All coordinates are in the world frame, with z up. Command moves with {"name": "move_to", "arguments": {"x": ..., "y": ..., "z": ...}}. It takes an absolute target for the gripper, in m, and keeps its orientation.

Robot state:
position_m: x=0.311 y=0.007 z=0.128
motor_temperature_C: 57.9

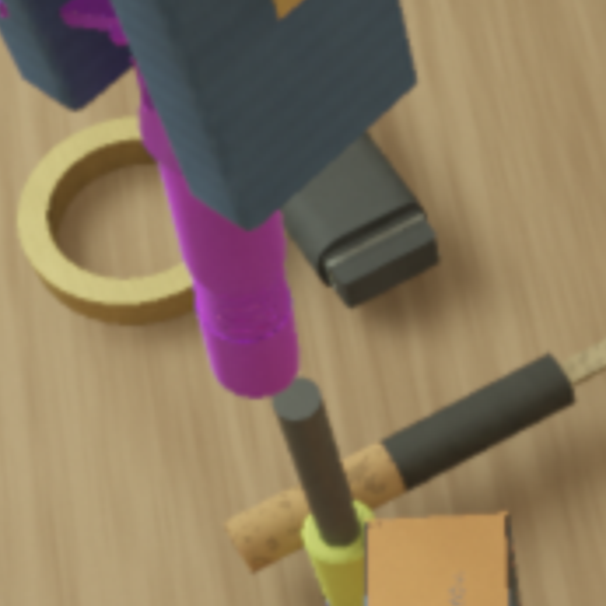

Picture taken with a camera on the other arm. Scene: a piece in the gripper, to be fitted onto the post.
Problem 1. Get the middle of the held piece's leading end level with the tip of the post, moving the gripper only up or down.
{"name": "move_to", "arguments": {"x": 0.311, "y": 0.007, "z": 0.115}}
